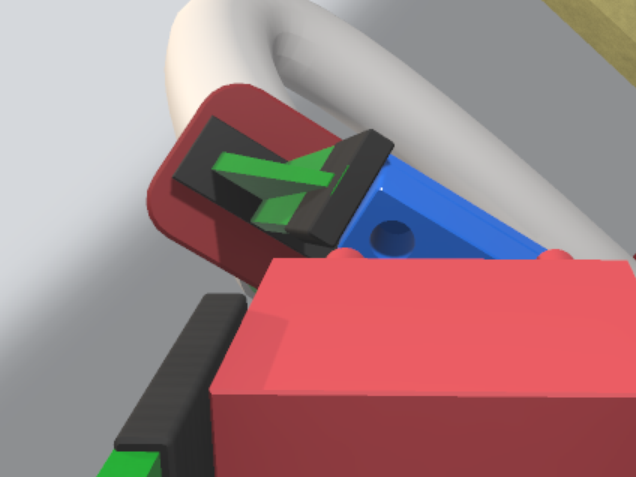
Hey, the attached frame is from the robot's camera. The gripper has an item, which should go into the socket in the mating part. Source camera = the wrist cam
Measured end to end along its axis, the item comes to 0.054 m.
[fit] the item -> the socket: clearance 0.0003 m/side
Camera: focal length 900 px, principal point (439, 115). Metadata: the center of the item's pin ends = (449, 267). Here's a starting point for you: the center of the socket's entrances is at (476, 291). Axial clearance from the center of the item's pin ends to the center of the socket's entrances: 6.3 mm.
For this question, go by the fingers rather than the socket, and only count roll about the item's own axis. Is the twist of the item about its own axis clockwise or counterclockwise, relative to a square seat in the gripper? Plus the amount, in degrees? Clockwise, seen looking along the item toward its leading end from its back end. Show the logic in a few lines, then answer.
Across its leading end, its midline runs from (324, 266) to (575, 268)
Square in the fingers, that would run from (324, 266) to (575, 268)
So it's rolled about 0°
=> 0°
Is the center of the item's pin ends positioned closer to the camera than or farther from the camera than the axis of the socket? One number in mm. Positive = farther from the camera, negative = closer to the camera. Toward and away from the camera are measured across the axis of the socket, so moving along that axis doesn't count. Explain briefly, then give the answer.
Leading end at (449, 267), socket at (476, 291)
Gap along the axis ≈ 6.3 mm
Pushed straight in, it lands at (449, 253)
Its miss has a component of 39.0 px closer to the camera
Scale that way ≈ 5.01 px/mm
Offset = 39.0 / 5.01 = 7.8 mm
=> -7.8
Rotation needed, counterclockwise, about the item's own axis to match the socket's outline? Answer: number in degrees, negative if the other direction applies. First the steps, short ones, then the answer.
Across its leading end, its midline runs from (324, 266) to (575, 268)
Matched to the socket, that would run from (342, 203) to (553, 329)
So it's rolled about 32° counterclockwise
=> -32
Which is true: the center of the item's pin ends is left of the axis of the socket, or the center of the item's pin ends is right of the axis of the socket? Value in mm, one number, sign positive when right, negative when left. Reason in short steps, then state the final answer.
Leading end at (449, 267), socket at (476, 291)
Gap along the axis ≈ 6.3 mm
Pushed straight in, it lands at (449, 253)
Its miss has a component of 25.5 px left
Scale that way ≈ 5.39 px/mm
Offset = 25.5 / 5.39 = 4.7 mm
=> -4.7
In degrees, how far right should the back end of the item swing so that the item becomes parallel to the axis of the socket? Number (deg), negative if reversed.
0
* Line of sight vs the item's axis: 23°
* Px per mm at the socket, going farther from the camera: 5.0
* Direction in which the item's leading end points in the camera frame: [0.01, -0.24, 0.97]
